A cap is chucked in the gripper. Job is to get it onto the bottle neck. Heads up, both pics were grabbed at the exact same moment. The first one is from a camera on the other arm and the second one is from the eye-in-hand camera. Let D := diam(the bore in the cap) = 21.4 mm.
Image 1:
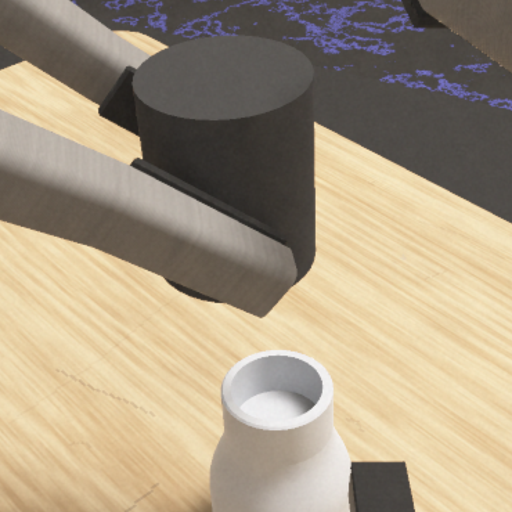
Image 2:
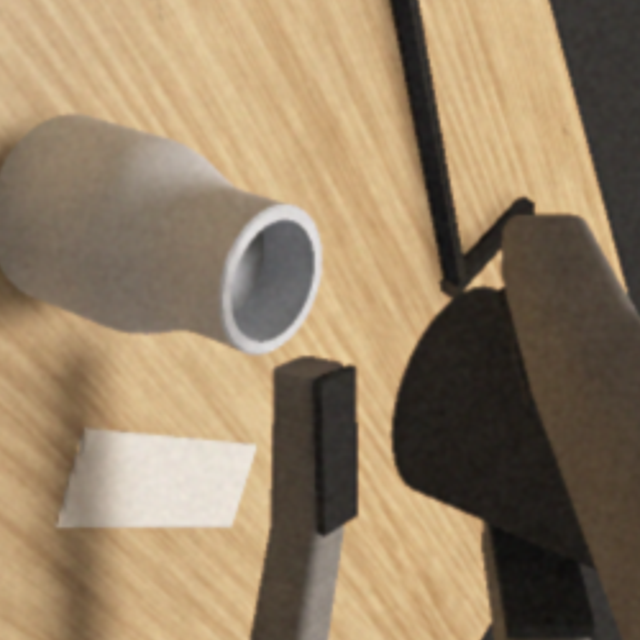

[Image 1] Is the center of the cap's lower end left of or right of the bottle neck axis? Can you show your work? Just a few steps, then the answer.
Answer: Leading end at (236, 253), bottle neck at (276, 386)
Gap along the axis ≈ 32.9 mm
Pushed straight on, it lands at (247, 400)
Its miss has a component of 30.4 px left
Scale that way ≈ 5.55 px/mm
Offset = 30.4 / 5.55 = 5.5 mm
=> left

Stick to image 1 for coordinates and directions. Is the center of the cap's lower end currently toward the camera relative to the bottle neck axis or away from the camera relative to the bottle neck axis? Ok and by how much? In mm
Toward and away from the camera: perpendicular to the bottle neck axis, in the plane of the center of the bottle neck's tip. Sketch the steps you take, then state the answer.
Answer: Image 1: leading end at (236, 253), bottle neck at (276, 386)
Image 2: leading end at (454, 390), bottle neck at (274, 281)
Let g be the gap along the axis, d the offset away from image 1's camera, and s the offset to the right in image 1
s ≈ -5.5 mm
In image 1 it looks 21.2 mm out along the axis: 0.71 g + 0.71 d + 0.02 s = 21.2
In image 2 it looks 23.8 mm out along the axis: 0.79 g - 0.27 d + 0.55 s = 23.8
Solving: g = 33.0 mm, d = -2.9 mm
=> toward, 2.9 mm
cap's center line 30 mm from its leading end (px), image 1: (223, 82)
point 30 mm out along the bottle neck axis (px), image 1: (270, 255)
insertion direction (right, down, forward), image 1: [0.05, 0.78, 0.62]
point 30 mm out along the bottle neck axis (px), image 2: (462, 347)
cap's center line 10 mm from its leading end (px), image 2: (528, 417)
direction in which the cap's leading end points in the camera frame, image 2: [-0.78, -0.33, 0.54]
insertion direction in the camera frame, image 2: [-0.78, -0.33, 0.54]
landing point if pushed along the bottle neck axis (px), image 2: (245, 312)

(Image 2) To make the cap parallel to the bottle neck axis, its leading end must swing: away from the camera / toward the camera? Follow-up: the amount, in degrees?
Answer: 0°
